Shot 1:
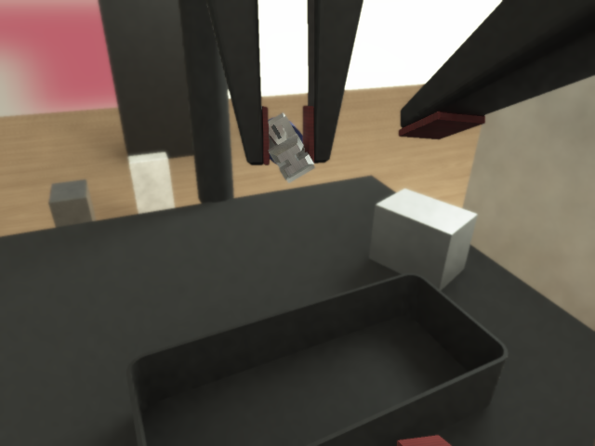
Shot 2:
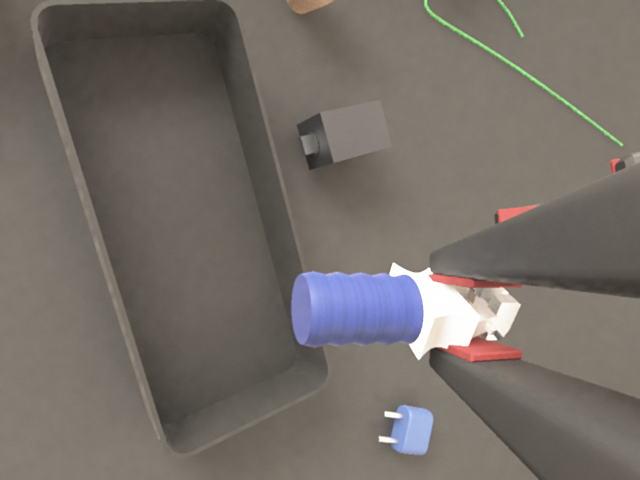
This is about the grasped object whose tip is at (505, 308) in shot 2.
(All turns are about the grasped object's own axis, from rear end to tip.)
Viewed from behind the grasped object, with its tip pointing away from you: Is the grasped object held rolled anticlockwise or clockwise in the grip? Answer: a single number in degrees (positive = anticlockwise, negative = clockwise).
-29

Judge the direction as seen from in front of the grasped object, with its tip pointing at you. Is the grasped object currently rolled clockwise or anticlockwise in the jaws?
Anticlockwise
